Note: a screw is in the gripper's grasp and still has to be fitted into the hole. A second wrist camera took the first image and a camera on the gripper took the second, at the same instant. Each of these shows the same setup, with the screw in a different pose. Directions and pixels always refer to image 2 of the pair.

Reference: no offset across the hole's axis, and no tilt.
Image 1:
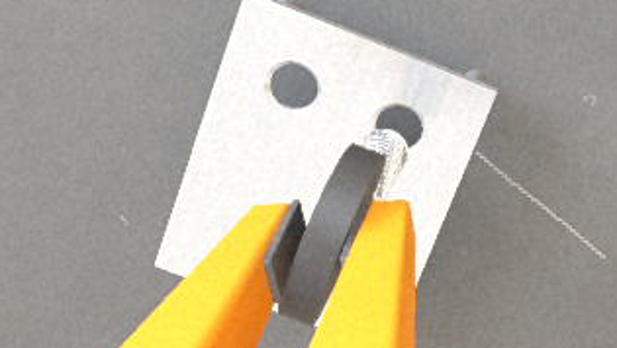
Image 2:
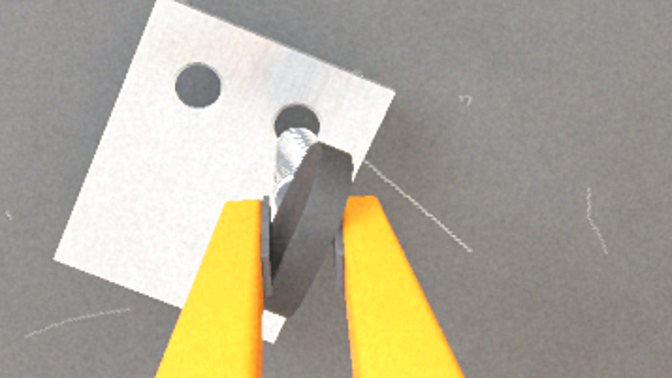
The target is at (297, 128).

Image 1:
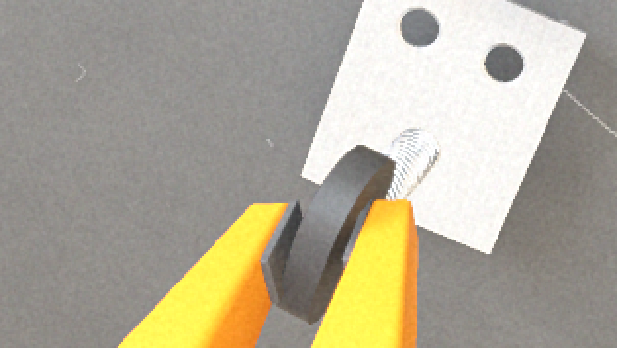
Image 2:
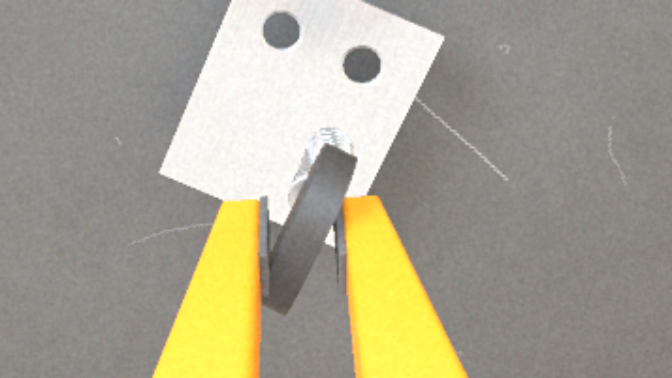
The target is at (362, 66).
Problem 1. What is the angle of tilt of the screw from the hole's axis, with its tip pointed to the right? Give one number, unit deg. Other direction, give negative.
8
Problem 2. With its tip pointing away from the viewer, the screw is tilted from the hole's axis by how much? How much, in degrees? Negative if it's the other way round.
0
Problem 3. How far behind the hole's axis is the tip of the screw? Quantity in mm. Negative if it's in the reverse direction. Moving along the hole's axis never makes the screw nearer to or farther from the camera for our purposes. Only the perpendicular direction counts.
0
